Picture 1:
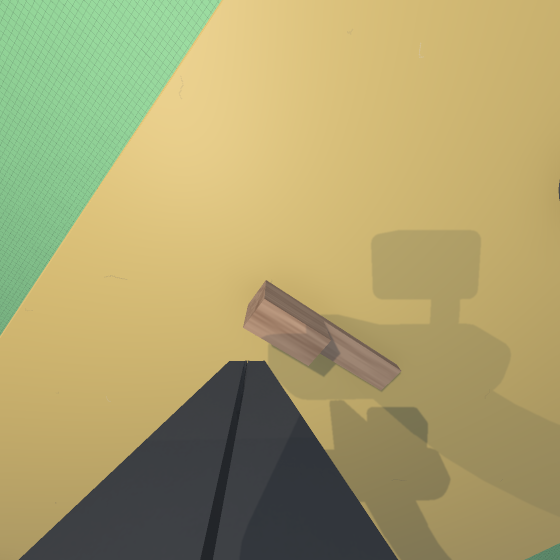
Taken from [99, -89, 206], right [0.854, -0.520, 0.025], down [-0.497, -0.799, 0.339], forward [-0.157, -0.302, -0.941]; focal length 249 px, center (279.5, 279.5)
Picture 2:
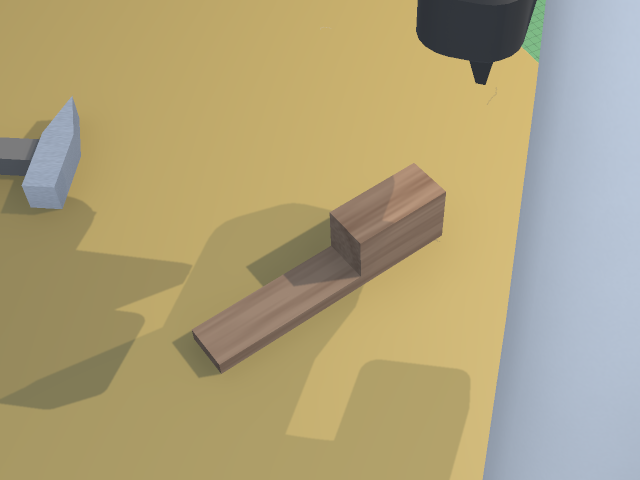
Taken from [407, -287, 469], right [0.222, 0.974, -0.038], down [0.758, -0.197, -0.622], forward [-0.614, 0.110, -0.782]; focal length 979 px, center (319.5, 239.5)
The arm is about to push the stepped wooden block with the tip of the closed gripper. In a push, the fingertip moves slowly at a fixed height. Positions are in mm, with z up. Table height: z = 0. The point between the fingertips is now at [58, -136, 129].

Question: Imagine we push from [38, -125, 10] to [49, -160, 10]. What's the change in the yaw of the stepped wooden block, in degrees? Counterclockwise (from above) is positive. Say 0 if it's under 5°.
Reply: 0

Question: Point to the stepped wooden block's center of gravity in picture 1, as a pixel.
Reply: [306, 331]
